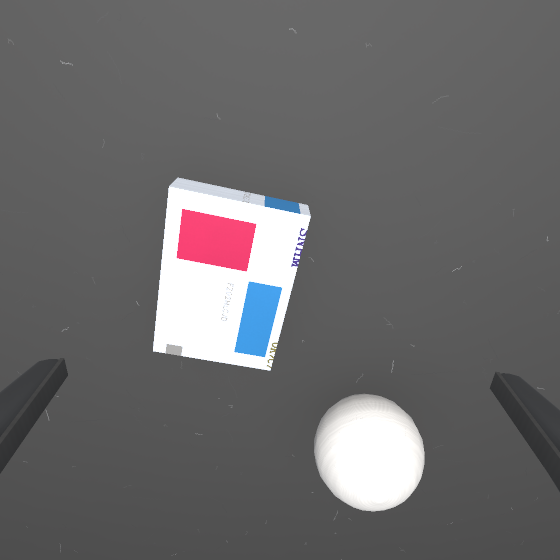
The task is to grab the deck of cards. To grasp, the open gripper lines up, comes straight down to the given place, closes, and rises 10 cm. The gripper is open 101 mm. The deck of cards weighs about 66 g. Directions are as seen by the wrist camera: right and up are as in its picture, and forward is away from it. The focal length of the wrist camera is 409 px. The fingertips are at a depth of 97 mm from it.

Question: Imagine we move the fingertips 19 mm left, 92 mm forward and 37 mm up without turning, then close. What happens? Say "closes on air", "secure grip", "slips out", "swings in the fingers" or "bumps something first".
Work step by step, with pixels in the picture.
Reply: Open fingertips: (130, 244) and (349, 253)
Their height above the table: 7 mm
Way in: clear.
The fingers overlap it by 10 mm from their tips.
Width at the pads: 61 mm
Once gripped, the pads press on it about 10° from head-on.
Weight: about 66 g
Center of mass: (227, 280), 16 mm horizontally from the middle of where it's gripped
The pads can hold that.
Answer: secure grip

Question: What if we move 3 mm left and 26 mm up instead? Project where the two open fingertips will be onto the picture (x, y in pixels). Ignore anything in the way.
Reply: (52, 252) and (478, 269)

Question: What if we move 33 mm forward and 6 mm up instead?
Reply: (121, 326) and (438, 337)

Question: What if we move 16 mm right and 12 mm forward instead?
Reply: (152, 356) and (529, 368)

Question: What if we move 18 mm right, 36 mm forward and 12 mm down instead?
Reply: (180, 381) and (490, 391)
